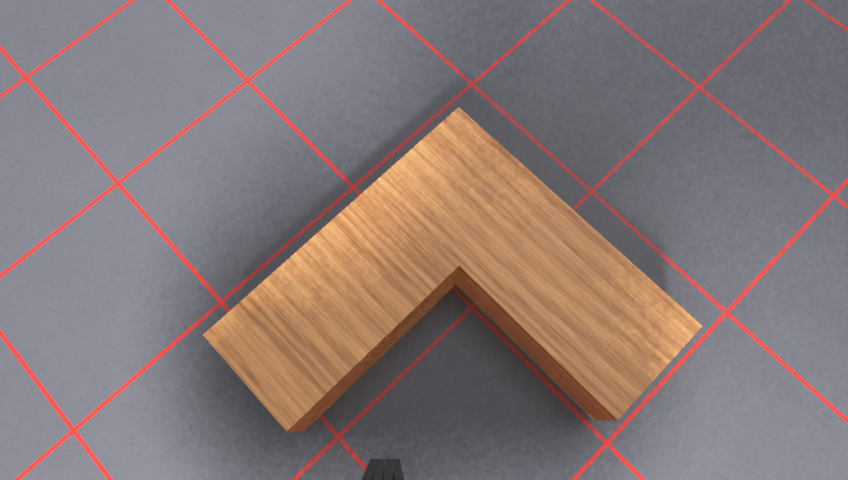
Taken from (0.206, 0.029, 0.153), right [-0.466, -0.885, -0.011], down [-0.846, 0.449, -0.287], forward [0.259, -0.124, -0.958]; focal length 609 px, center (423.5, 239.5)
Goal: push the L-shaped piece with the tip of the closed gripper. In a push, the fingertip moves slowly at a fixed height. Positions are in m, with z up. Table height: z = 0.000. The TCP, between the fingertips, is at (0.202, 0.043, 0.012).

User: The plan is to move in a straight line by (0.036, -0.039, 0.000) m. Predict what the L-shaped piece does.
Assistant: It slides along with almost no turn.

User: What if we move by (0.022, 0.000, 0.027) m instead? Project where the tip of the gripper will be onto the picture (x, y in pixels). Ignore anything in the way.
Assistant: (320, 367)
